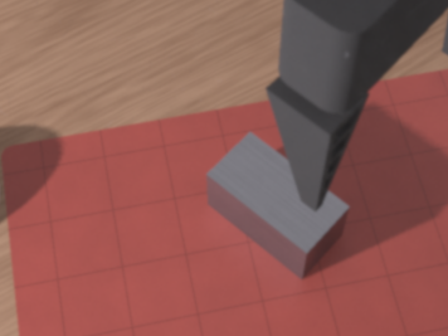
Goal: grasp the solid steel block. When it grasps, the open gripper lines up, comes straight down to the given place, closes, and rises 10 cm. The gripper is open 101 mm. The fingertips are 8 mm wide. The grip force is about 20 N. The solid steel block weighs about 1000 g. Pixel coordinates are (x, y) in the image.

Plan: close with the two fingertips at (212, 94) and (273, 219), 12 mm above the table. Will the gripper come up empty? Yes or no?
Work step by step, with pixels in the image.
Way in: a finger hits the solid steel block at (281, 197).
Answer: Yes
